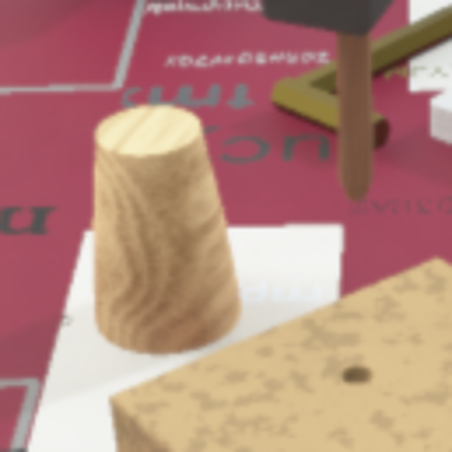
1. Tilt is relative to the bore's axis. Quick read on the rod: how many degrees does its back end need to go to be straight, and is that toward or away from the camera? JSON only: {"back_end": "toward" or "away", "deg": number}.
{"back_end": "toward", "deg": 10}
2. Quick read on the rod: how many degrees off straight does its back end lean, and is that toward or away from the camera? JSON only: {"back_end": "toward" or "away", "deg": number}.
{"back_end": "away", "deg": 10}
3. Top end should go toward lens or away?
toward
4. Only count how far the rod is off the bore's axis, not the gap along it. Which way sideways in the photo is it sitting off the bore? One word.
right
